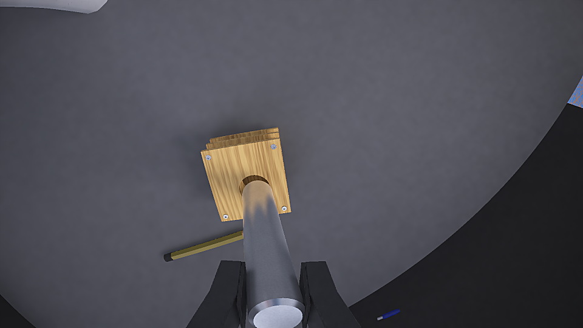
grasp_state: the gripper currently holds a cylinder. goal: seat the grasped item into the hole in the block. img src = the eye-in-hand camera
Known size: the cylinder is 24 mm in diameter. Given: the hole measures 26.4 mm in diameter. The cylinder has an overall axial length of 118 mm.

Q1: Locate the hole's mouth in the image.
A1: (254, 189)
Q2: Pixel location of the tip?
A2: (257, 193)
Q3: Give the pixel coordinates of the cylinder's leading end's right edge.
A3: (269, 193)
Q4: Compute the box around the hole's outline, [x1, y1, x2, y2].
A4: [239, 175, 270, 202]
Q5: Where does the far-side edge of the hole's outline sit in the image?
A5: (253, 202)
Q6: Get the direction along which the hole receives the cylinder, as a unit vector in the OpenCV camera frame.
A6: [-0.08, -0.39, 0.92]
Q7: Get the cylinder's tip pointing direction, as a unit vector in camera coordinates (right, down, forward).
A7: [-0.18, -0.33, 0.93]
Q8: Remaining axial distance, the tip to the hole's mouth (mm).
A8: 11.5 mm
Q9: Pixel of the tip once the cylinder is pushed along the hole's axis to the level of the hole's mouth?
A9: (257, 186)
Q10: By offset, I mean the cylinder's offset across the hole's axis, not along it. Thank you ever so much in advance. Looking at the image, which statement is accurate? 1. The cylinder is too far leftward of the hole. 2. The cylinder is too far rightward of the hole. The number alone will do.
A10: 2
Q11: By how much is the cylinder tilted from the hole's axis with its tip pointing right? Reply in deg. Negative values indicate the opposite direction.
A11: -5
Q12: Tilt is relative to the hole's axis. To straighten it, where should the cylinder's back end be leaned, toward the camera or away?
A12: It should be leaned away from the camera.
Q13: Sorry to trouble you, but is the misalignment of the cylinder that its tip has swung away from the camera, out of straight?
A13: Yes
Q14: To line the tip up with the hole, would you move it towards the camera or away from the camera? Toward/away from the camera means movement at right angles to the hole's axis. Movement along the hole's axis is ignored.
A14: Away
